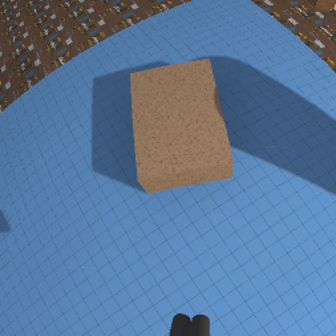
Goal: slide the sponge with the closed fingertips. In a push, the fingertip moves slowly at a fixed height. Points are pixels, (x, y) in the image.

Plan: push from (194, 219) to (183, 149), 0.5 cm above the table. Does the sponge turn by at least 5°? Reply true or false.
false
